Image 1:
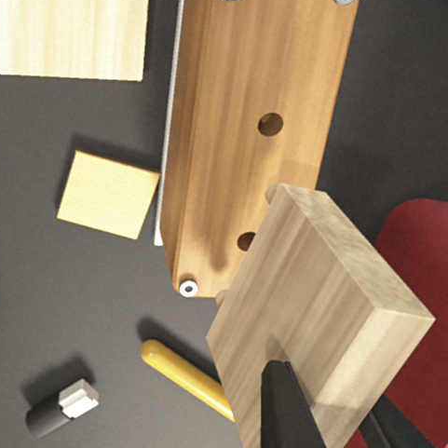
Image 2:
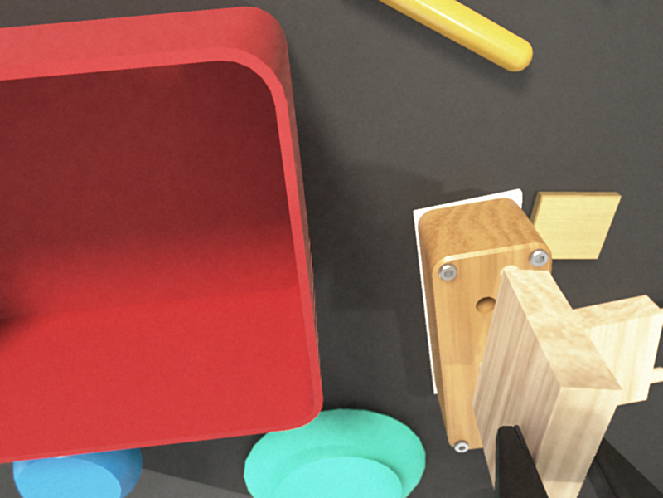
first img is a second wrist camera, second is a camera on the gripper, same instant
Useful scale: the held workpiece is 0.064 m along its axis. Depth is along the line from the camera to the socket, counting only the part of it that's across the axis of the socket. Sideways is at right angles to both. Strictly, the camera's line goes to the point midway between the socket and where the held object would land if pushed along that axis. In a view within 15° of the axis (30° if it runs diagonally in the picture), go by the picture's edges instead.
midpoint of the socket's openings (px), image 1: (259, 186)
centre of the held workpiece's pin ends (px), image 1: (248, 246)
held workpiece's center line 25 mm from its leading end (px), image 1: (276, 297)
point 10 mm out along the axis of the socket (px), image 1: (268, 200)
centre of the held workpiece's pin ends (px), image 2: (498, 321)
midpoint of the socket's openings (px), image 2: (487, 345)
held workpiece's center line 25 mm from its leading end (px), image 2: (516, 368)
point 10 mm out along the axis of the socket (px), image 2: (494, 363)
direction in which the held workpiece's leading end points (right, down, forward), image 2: [0.04, -0.49, 0.87]
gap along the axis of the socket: 7.2 mm
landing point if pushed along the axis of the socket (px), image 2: (492, 309)
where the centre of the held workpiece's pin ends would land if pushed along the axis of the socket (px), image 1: (242, 235)

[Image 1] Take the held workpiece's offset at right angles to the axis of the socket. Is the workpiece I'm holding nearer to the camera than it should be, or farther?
It's farther than it should be.

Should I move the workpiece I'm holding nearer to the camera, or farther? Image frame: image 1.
I should move it nearer.

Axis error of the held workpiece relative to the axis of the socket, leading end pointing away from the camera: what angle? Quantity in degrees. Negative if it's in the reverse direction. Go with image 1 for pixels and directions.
-4

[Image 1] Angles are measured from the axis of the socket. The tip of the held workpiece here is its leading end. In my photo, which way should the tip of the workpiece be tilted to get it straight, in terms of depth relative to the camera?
Away from the camera

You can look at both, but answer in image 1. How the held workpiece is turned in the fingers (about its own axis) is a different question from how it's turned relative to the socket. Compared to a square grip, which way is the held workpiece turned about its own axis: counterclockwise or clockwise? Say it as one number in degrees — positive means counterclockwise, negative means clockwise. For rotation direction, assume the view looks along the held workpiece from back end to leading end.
-2

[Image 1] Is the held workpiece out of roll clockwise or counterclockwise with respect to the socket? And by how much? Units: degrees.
12° clockwise

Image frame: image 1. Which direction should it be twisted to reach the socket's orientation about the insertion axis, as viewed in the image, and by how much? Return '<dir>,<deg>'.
counterclockwise,12

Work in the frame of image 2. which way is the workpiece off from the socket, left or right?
right

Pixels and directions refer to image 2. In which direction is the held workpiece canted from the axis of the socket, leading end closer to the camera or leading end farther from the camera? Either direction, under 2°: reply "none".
farther

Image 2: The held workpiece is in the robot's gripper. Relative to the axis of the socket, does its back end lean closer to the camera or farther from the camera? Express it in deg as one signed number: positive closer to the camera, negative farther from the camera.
+4
